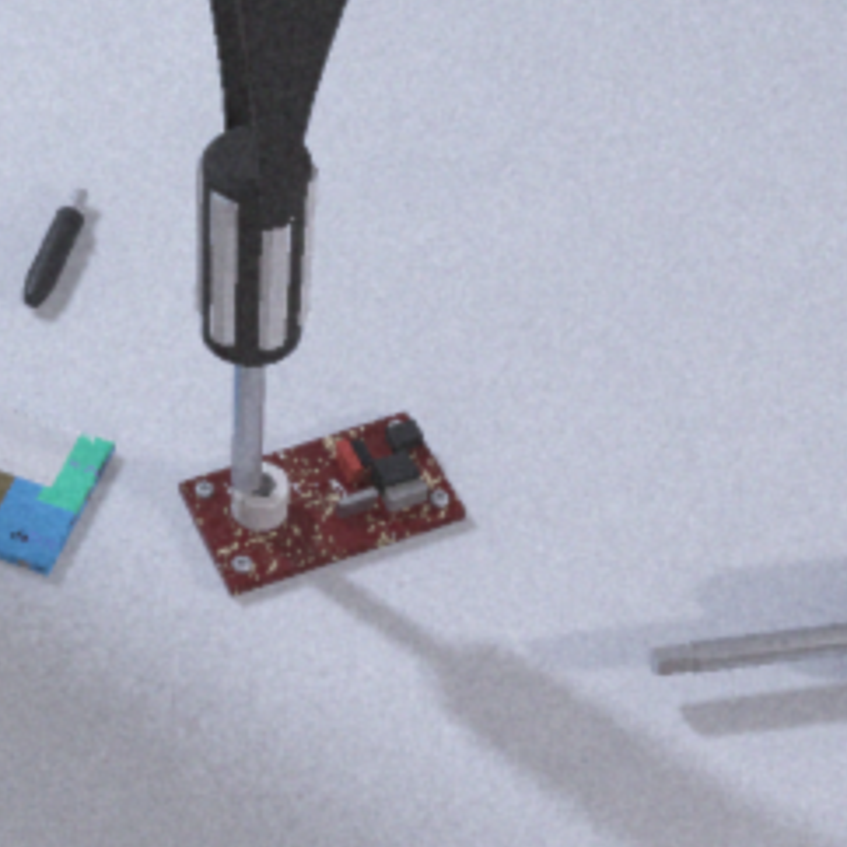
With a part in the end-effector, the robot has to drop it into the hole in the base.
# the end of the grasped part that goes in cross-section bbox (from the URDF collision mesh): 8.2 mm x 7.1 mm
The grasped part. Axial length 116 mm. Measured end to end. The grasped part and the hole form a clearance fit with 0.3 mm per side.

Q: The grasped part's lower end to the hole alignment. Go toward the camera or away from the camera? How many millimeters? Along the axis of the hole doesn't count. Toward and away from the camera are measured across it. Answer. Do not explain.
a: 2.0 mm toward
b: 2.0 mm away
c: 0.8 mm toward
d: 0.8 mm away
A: b
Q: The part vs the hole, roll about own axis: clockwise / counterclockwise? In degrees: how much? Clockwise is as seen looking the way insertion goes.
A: Hard to tell from this view: somewhere between 21° clockwise and 12° counterclockwise. I'd look again from closer, or from another side.
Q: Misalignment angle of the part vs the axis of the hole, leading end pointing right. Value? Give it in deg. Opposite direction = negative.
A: 1
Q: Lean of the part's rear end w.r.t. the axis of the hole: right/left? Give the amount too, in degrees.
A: left, 1°
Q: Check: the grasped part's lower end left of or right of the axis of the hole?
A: left
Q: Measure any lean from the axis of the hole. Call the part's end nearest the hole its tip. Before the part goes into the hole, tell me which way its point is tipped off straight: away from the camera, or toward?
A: Toward
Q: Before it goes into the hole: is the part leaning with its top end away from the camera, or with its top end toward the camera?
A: away
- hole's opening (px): [261, 484]
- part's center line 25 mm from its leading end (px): [248, 421]
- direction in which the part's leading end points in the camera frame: [0.02, 0.68, 0.74]
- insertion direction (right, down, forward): [0.00, 0.64, 0.77]
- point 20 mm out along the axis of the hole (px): [264, 438]
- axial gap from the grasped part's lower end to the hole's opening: 2.7 mm
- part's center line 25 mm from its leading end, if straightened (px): [250, 425]
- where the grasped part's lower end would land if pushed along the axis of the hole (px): [245, 489]
